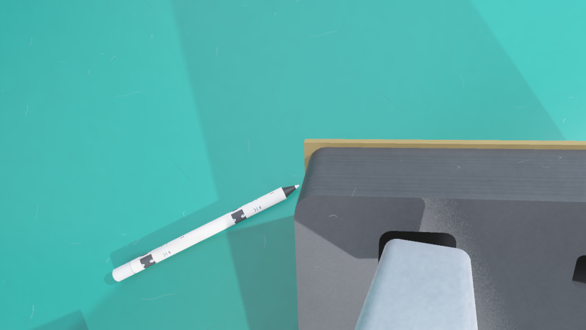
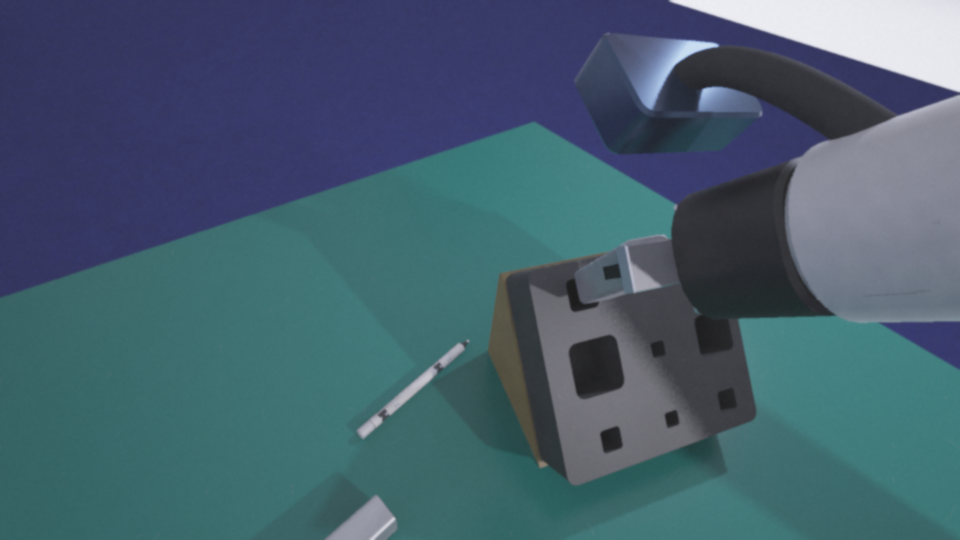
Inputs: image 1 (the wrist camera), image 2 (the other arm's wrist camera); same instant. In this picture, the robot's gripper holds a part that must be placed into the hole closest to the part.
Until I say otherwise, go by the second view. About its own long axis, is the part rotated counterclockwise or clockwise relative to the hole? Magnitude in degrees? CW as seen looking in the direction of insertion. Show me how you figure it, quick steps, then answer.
Across its tip, its midline runs from (589,269) to (596,300)
Matched to the hole, that would run from (589,269) to (597,300)
So it's rolled about 2° clockwise
Final answer: 2° clockwise

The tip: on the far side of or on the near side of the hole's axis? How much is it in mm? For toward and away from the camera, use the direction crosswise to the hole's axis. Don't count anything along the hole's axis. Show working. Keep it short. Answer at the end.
The second view: tip at (593,284), hole at (582,293)
The first view: tip at (423,281), hole at (415,264)
Let g be the gap along the axis, d the offset away from the second view's camera, and s the offset downward in the second view
s ≈ -5.7 mm
In the second view it looks 6.9 mm out along the axis: 0.49 g + 0.87 d + 0.02 s = 6.9
In the first view it looks 1.0 mm across the axis (right is positive): 0.92 d - 0.39 s = 1.0
Solving: g = 16.7 mm, d = -1.3 mm
Final answer: 1.3 mm to the near side

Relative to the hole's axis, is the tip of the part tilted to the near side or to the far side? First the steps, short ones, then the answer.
Tip at (593,284)
20 mm back along its center line: (603,280)
If it were straight, that would be at (610,283)
The difference has a component of 6.3 px to the near side
At about 1.42 px/mm, that's 6.3 / 1.42 = 4.4 mm
Its back end leans asin(4.4 / 20) = 13° that way, so its tip points to the far side
Final answer: far side

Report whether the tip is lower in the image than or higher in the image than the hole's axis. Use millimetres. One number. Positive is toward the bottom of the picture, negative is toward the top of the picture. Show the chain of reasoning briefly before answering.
Tip at (593,284), hole at (582,293)
Gap along the axis ≈ 16.7 mm
Pushed straight in, it lands at (580,285)
Its miss has a component of 8.2 px toward the top of the picture
Scale that way ≈ 1.45 px/mm
Offset = 8.2 / 1.45 = 5.7 mm
Final answer: -5.7

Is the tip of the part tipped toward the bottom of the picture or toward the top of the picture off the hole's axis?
down

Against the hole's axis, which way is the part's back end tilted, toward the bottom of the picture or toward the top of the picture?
up
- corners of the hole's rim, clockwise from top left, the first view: (379,230), (457,233), (450,296), (376,292)
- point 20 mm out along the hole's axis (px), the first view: (425,306)
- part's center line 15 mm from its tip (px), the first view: (419,309)
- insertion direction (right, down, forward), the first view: [0.14, -0.36, 0.92]
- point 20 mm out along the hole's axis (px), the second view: (598,293)
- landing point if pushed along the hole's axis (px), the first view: (415,247)

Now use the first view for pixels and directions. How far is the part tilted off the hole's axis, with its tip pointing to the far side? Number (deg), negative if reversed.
11

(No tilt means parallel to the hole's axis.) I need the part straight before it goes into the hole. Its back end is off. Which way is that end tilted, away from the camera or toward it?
Toward the camera.
